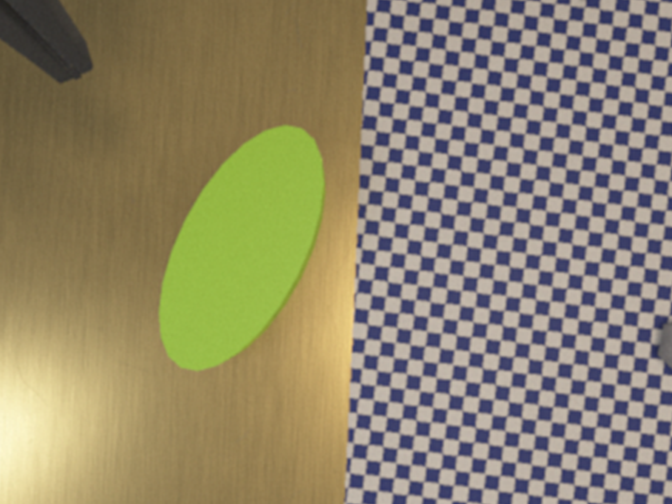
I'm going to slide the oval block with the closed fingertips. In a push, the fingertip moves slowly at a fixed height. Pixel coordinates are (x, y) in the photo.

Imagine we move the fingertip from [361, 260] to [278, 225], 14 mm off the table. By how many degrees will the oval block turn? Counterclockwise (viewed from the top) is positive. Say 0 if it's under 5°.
22
